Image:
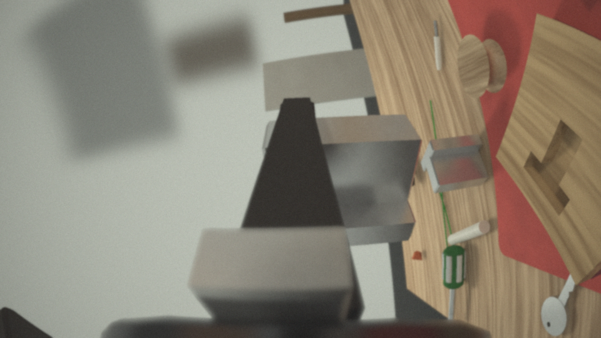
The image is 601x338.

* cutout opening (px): (556, 161)
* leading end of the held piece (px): (407, 169)
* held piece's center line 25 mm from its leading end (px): (343, 173)
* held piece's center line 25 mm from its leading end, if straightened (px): (343, 172)
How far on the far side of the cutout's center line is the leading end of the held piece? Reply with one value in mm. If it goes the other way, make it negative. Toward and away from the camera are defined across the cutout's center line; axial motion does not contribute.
-1.4
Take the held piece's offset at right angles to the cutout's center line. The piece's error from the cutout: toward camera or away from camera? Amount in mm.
Toward camera, 1.4 mm.
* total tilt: 1°
